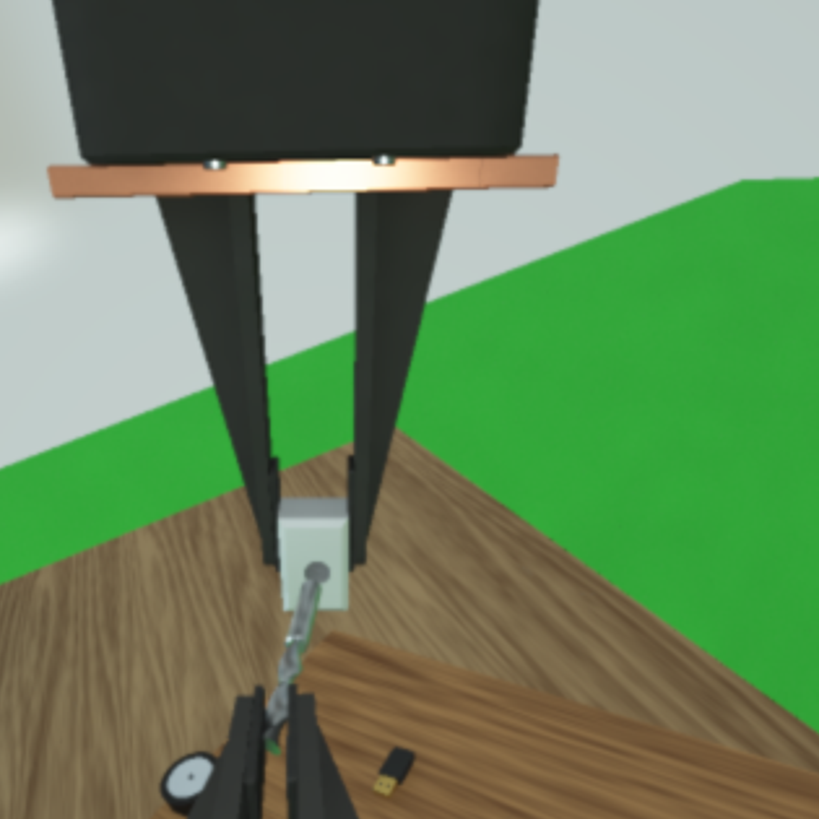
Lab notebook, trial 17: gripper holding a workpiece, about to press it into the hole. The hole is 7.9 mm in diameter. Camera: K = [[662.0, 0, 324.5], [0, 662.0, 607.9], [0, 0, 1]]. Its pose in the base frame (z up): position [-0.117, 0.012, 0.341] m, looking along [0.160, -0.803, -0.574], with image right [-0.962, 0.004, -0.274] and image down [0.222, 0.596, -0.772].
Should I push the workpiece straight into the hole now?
No. Swing the workpiece's rear end 6° right, pivoting on its leading end. Shift the workpiece 1 mm right and 3 mm away from the camera. Then slide it straight in.

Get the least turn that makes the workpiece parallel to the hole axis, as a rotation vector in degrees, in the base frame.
[-2, 0, 6]

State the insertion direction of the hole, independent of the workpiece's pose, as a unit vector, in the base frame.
[0.00, -1.00, -0.05]

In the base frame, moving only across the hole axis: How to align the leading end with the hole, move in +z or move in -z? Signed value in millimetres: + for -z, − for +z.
+3

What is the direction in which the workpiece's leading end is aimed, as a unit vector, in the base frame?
[-0.10, -0.99, -0.08]
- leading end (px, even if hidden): (311, 587)
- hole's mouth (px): (317, 573)
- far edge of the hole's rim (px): (316, 584)
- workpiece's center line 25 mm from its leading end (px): (297, 641)
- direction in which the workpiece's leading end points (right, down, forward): [0.12, -0.55, 0.83]
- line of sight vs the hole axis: 31°
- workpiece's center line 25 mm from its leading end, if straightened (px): (309, 642)
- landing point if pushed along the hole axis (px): (312, 564)
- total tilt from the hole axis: 6°
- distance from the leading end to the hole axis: 3 mm
